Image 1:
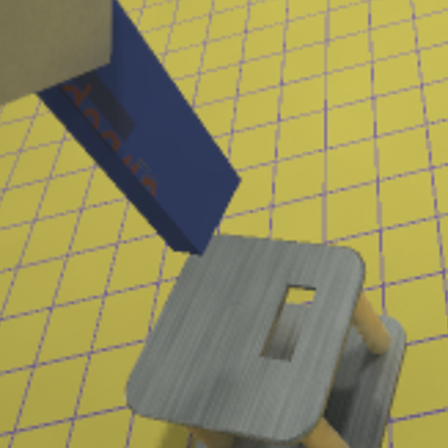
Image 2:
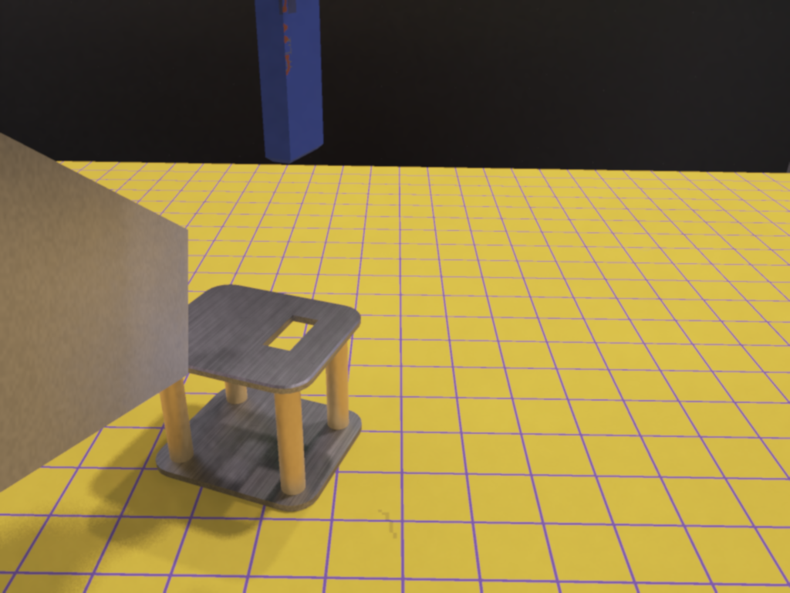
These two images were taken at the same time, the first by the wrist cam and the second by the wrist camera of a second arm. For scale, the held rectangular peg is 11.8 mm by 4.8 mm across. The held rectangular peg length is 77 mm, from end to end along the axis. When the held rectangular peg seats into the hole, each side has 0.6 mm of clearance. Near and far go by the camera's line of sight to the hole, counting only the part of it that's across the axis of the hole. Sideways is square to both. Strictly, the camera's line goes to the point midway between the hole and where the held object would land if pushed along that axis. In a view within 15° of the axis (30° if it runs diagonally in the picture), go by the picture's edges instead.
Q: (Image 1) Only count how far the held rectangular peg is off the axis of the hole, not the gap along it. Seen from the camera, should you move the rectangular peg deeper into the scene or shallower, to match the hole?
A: Deeper
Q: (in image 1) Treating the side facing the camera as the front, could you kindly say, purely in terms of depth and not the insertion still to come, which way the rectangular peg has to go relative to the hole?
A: Toward the back
